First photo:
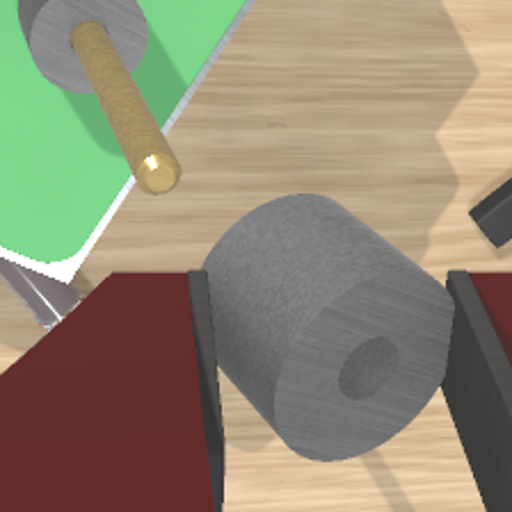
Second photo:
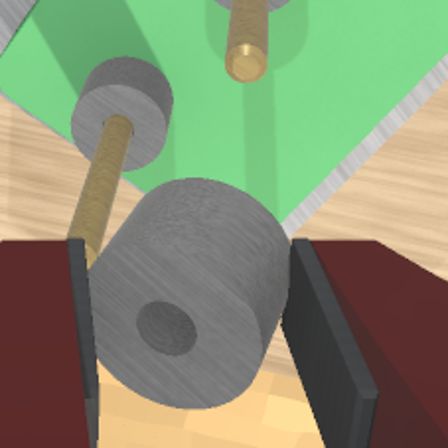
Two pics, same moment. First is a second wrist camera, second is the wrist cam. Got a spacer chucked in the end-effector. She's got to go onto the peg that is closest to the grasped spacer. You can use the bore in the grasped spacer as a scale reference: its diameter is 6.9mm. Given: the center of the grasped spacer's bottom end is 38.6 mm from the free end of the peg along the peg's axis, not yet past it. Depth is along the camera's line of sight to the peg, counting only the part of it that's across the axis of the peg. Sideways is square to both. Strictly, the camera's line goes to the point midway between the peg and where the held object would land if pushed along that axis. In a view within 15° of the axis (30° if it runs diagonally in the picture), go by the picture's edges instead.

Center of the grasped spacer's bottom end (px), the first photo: (276, 281)
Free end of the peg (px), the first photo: (160, 178)
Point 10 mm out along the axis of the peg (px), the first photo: (179, 216)
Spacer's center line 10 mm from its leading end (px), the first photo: (332, 333)
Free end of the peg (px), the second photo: (245, 67)
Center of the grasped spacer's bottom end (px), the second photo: (208, 254)
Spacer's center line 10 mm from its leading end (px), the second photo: (183, 298)
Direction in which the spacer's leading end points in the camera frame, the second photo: [0.44, -0.36, 0.82]
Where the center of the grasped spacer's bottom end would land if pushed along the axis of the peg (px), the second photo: (222, 115)
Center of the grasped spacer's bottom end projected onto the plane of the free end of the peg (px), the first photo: (181, 121)

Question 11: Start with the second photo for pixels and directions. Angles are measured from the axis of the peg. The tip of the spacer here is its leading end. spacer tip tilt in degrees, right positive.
13.3

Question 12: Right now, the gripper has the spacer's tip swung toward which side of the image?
Right

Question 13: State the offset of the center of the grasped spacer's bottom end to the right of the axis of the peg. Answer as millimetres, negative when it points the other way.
-2.8

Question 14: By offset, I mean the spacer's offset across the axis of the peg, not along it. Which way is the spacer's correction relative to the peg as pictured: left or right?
Right

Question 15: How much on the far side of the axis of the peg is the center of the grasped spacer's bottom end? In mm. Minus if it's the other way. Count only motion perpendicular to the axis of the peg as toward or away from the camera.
+8.5

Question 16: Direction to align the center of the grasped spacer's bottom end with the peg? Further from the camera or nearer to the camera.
Nearer

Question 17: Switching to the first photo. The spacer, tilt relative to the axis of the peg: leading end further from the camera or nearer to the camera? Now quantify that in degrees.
6.1 degrees nearer
